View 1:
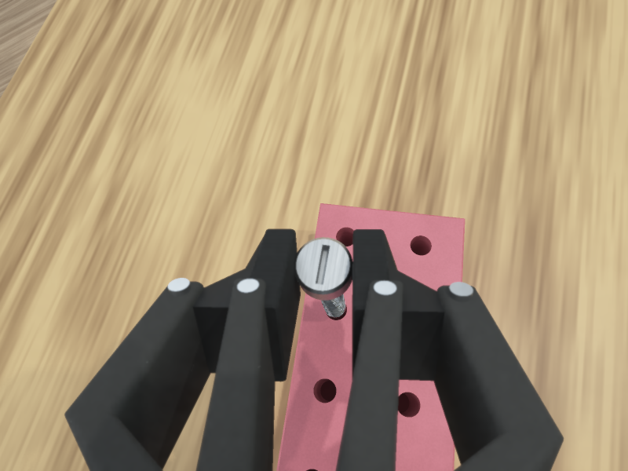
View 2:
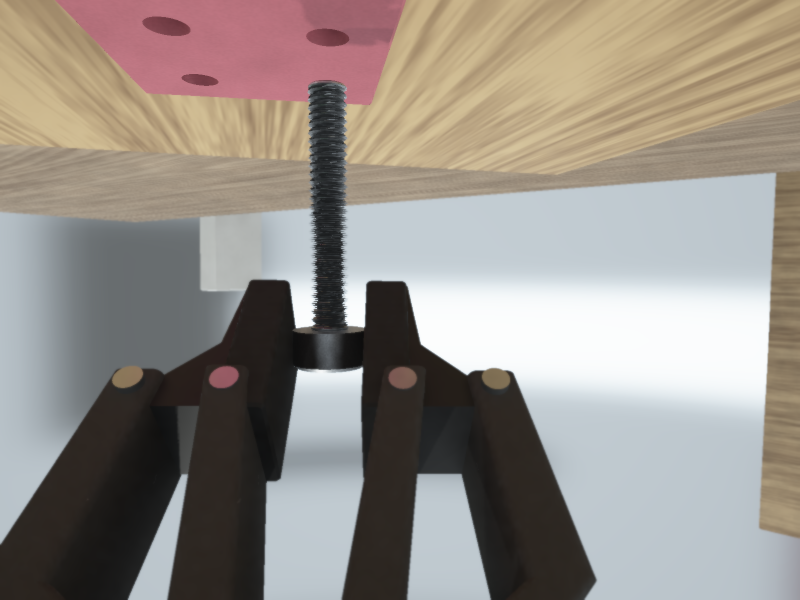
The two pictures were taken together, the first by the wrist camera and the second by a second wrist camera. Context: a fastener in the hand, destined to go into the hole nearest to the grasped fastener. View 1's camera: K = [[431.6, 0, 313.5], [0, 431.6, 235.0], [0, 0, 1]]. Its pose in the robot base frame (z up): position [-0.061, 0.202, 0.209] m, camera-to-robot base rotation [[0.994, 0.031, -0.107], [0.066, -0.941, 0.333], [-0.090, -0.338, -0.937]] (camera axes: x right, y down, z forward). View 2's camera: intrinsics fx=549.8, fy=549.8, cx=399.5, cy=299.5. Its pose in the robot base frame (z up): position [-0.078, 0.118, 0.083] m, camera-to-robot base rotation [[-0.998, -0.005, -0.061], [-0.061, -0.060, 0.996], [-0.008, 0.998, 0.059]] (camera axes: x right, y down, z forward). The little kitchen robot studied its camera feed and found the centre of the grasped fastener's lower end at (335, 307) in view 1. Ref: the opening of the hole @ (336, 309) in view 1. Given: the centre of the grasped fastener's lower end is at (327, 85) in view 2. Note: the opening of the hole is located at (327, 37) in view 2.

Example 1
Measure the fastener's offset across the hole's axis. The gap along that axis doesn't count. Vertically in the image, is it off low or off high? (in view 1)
Low

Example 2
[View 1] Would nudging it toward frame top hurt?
No

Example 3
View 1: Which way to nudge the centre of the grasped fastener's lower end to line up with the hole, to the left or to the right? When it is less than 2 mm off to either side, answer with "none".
none

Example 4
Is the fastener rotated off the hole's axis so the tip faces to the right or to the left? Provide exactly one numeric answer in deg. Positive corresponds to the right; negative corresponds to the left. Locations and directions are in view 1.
1

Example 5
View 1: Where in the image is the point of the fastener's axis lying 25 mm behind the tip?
(330, 292)

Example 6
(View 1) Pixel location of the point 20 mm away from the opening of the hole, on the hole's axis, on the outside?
(333, 299)

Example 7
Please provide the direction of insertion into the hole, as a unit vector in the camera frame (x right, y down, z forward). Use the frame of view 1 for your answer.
[0.09, 0.34, 0.94]

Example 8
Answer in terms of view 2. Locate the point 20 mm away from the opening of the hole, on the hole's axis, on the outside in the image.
(327, 138)

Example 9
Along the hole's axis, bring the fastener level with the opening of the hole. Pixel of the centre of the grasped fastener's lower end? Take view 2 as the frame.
(327, 35)

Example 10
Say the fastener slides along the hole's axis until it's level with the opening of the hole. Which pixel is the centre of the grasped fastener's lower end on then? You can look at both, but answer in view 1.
(336, 311)
